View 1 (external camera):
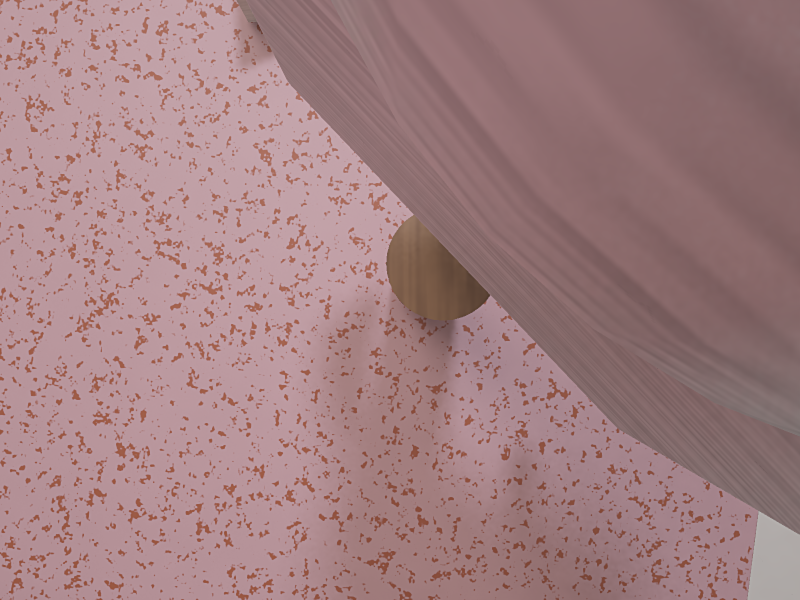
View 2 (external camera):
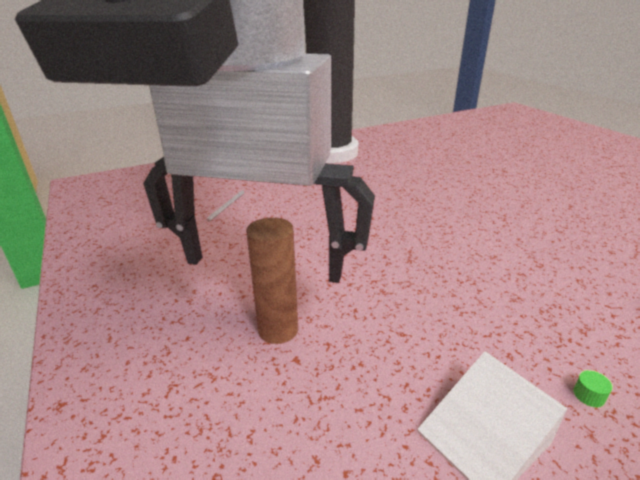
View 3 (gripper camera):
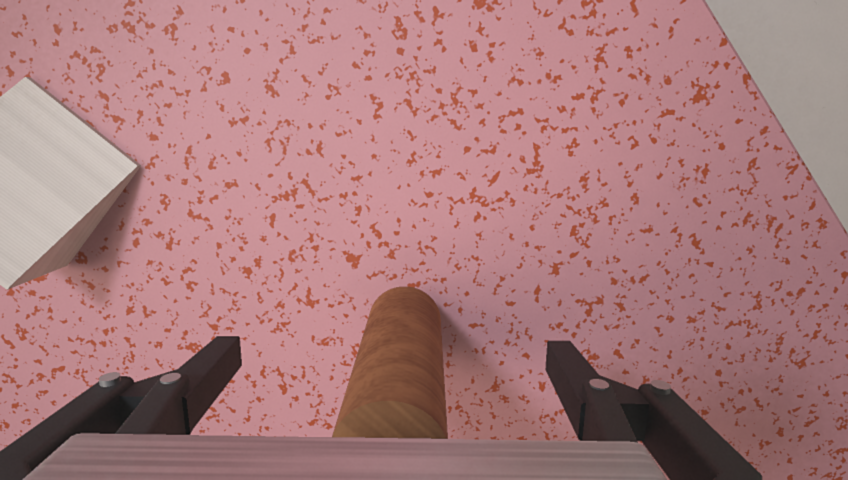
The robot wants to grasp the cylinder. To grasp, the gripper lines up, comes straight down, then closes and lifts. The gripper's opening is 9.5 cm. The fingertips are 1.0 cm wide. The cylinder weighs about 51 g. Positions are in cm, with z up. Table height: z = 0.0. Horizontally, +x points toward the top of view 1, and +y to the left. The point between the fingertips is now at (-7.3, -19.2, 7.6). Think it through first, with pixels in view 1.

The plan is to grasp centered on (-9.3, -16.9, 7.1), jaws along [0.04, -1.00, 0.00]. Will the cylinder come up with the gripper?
Open fingertips: (277, 291) and (549, 279)
Their height above the table: 7.1 cm
Way in: clear.
The fingers overlap it by 2.6 cm from their tips.
Width at the pads: 3.5 cm
Once gripped, the pads press on it about 5° from head-on.
Weight: about 51 g
Center of mass: (431, 273), 0.5 cm horizontally from the middle of where it's gripped
The pads can hold that.
Answer: Yes.
